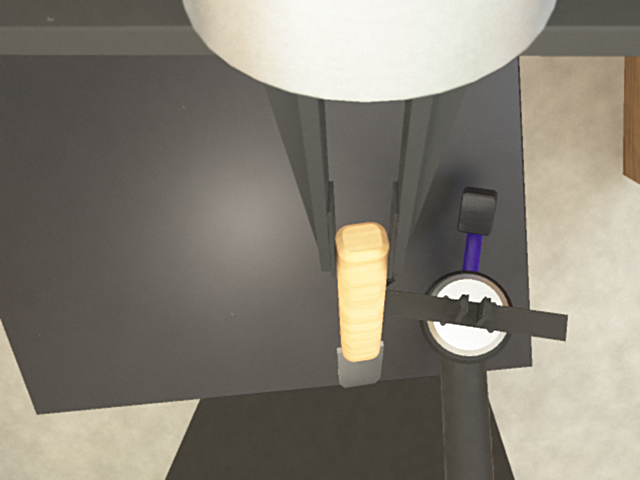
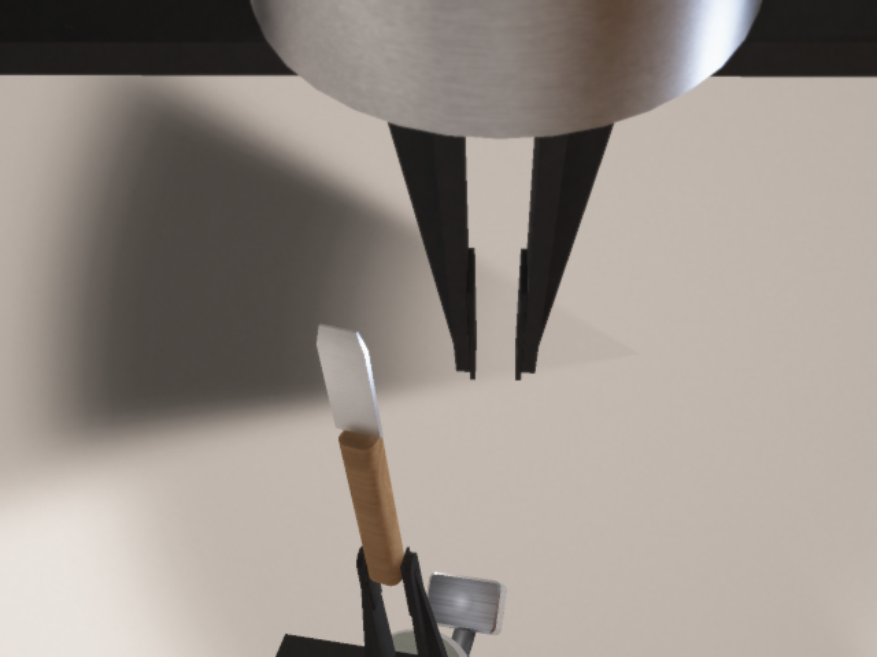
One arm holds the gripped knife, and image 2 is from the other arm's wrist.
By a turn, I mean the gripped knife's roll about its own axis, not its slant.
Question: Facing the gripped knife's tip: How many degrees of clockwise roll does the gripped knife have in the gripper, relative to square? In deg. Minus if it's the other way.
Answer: 10.9

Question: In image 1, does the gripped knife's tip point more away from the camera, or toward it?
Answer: Away

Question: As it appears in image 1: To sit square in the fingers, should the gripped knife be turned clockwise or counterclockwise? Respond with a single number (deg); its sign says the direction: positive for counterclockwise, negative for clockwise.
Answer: -10.9

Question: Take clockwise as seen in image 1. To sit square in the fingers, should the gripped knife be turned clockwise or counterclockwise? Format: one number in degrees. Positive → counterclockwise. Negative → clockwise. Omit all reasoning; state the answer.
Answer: -10.9
